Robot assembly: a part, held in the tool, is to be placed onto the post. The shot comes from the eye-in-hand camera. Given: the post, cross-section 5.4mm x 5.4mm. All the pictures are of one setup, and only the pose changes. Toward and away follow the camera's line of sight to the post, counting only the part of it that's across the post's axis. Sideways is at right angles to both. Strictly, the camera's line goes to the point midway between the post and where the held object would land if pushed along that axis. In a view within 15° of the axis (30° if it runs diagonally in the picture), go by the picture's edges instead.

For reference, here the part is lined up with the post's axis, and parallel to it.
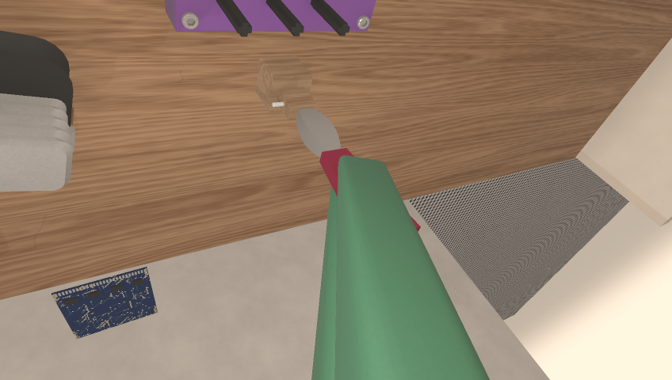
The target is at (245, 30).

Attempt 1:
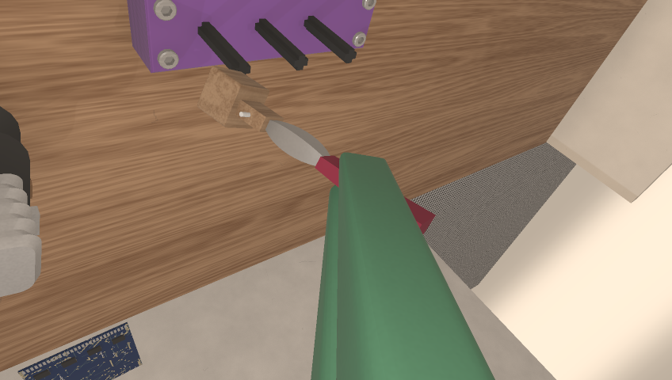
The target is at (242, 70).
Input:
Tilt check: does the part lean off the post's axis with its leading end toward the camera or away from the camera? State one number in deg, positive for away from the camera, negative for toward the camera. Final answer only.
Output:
-10
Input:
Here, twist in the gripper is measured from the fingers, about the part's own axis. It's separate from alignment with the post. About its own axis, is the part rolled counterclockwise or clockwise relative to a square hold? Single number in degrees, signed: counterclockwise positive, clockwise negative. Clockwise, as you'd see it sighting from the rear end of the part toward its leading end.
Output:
-25
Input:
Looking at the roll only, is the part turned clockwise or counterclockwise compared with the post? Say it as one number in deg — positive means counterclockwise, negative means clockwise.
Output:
-25
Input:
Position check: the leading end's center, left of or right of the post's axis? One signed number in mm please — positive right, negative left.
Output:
-8.9
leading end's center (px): (219, 88)
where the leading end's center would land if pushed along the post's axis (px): (216, 84)

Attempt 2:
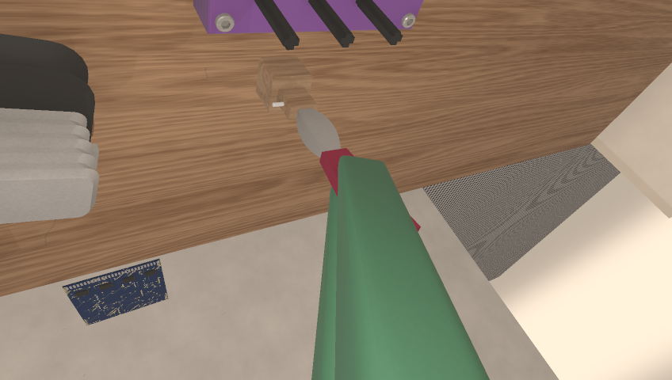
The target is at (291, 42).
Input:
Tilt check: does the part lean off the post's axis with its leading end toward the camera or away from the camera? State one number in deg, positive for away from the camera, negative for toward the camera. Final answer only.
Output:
+5
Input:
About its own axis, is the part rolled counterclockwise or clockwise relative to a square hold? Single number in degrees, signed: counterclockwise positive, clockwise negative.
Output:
0
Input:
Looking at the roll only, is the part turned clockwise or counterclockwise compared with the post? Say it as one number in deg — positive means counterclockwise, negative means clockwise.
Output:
-1
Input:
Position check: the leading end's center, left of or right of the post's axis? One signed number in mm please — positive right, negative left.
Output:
-9.9
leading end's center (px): (276, 74)
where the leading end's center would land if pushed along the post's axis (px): (270, 65)
